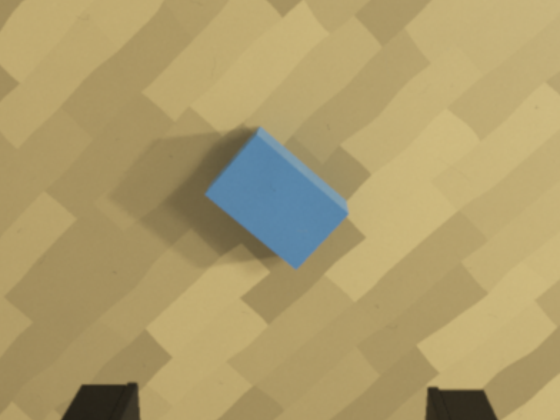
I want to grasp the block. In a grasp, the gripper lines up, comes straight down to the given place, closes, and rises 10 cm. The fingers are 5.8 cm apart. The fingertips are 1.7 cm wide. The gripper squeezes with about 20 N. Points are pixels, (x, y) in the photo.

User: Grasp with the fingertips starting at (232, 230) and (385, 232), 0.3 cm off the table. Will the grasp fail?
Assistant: Yes
